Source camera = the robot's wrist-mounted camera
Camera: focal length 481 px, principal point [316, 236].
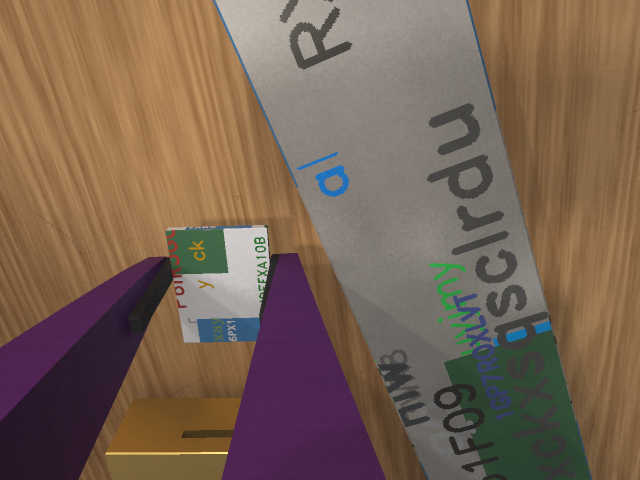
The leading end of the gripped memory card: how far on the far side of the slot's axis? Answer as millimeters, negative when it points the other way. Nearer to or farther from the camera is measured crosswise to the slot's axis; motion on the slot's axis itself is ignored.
1.2
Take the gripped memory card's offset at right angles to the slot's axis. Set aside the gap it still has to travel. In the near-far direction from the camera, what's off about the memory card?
It's too far from the camera.
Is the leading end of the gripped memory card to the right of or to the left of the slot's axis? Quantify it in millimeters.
4.6 mm right
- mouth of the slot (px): [225, 433]
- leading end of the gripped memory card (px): [230, 339]
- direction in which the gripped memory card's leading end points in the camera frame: [0.03, 0.92, 0.40]
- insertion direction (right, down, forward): [0.03, 0.91, 0.40]
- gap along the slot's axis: 30.4 mm
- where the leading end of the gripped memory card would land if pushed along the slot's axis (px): [241, 427]
